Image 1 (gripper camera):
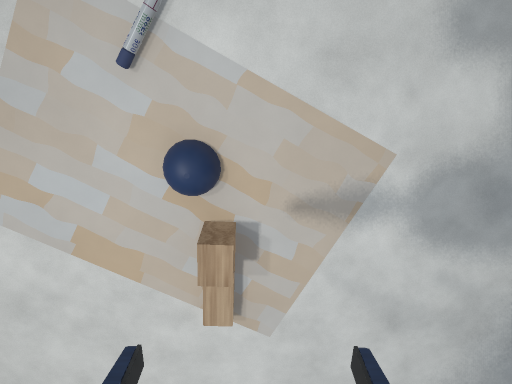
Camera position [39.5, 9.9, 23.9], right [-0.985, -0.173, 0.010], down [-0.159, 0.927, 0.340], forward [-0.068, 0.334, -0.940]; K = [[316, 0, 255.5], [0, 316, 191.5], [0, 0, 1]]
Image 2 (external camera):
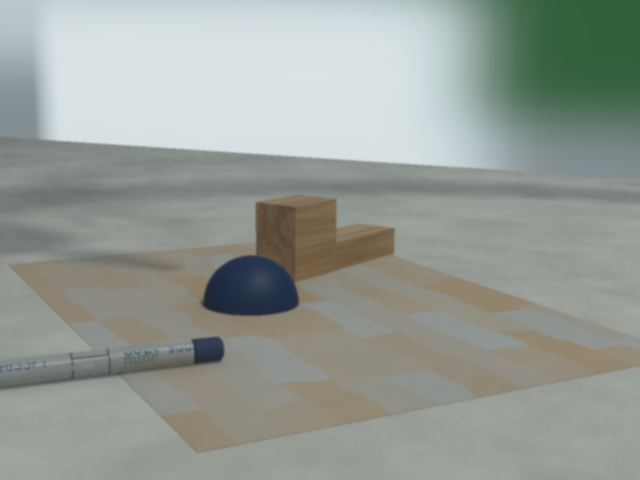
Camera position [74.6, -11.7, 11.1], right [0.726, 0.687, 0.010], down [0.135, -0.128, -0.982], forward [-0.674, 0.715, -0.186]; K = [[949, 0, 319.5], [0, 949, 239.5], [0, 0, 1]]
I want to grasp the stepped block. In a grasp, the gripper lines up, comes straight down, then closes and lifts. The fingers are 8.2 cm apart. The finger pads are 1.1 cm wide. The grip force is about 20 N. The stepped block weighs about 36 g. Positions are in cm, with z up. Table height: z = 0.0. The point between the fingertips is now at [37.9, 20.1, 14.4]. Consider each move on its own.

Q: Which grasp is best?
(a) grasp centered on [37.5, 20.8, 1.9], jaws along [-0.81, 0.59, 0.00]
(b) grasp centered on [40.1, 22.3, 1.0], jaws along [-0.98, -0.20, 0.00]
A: (b)

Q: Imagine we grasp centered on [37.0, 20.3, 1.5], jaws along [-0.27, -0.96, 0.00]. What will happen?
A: A finger hits the stepped block on the way in.

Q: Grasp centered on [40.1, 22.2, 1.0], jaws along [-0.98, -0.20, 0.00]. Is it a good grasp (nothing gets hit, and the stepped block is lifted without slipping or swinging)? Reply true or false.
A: true

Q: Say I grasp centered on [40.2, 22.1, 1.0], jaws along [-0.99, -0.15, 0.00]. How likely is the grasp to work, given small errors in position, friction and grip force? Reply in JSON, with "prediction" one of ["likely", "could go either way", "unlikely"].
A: {"prediction": "likely"}

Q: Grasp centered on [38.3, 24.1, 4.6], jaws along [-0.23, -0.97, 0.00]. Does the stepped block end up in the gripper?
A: No.

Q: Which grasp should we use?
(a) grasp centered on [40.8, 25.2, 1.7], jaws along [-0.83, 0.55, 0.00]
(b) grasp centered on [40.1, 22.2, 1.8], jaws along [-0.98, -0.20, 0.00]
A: (b)
